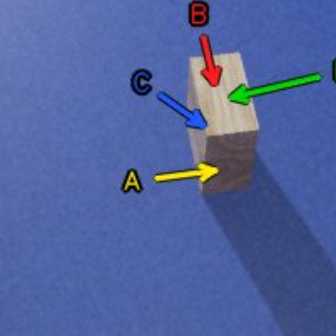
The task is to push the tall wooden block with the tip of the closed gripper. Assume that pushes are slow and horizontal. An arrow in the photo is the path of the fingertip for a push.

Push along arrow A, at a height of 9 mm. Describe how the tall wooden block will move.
It slides, and turns counterclockwise by about 30° (seen from above).
